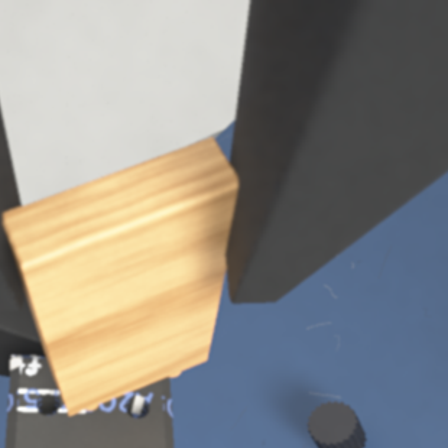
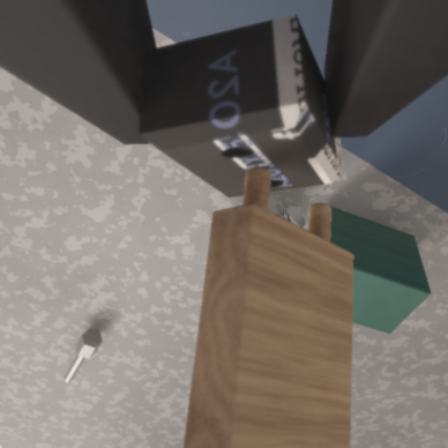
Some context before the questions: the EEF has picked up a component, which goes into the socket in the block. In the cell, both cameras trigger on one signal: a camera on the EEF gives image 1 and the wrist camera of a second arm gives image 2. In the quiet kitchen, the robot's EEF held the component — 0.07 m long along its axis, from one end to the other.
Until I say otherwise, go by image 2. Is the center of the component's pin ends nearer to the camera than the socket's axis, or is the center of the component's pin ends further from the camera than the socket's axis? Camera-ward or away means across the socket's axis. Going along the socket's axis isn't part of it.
further
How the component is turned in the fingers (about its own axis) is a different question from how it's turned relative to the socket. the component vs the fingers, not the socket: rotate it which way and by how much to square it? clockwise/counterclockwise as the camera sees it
clockwise, 22°
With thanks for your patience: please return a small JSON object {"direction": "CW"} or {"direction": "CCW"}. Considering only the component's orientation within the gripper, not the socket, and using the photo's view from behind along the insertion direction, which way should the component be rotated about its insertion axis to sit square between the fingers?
{"direction": "CW"}
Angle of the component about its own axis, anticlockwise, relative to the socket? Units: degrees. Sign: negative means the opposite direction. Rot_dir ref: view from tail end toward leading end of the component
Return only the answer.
22
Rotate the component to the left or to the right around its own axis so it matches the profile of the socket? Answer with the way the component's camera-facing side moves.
right
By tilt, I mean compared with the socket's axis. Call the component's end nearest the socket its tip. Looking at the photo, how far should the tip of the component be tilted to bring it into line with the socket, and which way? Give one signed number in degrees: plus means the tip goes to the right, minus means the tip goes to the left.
-8°
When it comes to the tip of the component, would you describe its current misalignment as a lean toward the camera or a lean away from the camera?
Away
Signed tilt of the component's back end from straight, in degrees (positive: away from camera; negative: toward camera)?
-6°
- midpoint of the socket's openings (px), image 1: [93, 405]
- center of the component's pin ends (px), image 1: [131, 385]
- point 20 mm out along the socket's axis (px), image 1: [99, 362]
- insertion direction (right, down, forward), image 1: [-0.08, 0.51, 0.86]
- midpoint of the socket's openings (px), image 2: [255, 169]
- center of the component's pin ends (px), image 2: [291, 189]
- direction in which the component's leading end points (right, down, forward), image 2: [0.10, -0.91, 0.40]
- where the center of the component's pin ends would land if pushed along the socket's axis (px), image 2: [290, 178]
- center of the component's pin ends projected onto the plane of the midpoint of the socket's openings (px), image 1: [130, 389]
